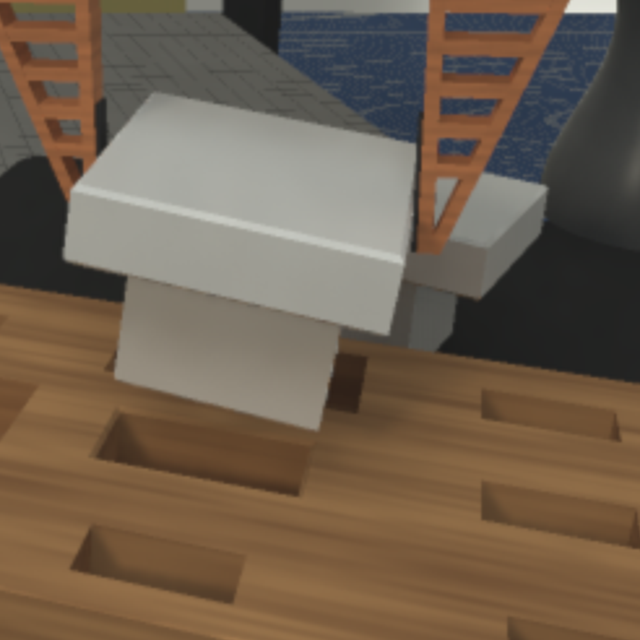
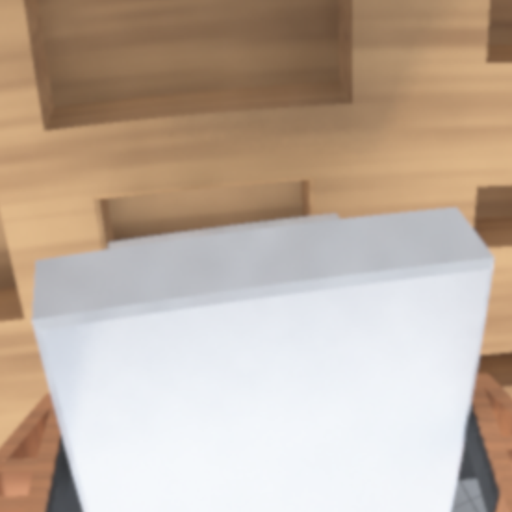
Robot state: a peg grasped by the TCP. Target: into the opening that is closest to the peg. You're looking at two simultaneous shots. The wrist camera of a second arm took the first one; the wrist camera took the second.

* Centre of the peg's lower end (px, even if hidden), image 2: (226, 271)
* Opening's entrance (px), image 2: (208, 237)
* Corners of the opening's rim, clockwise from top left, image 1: (120, 408), (311, 442), (298, 494), (94, 455)
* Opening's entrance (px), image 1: (204, 448)
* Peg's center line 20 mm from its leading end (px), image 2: (244, 336)
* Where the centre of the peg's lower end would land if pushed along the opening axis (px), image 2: (221, 233)

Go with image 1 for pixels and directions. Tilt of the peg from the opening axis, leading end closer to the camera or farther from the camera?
Farther

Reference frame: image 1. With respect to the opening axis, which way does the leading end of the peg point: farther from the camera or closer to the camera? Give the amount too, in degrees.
4.0° farther

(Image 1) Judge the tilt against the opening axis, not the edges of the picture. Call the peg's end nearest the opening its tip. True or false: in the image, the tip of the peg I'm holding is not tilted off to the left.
False

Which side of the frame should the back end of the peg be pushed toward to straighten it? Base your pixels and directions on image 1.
Left
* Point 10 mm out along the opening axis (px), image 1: (207, 405)
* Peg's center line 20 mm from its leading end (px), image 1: (238, 296)
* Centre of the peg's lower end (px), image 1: (223, 383)
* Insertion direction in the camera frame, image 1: [-0.04, 0.95, 0.32]
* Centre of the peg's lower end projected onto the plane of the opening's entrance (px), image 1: (217, 449)

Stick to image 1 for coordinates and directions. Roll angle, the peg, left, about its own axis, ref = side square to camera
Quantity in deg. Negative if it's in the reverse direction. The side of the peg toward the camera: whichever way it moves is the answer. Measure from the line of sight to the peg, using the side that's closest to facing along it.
6.0
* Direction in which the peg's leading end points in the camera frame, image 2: [-0.19, -0.64, 0.74]

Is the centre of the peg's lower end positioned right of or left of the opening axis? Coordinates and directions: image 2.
Right

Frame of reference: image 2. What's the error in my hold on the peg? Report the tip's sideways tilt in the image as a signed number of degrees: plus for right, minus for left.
-5.0°

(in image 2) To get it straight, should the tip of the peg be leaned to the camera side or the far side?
Lean it 3.4° to the far side.
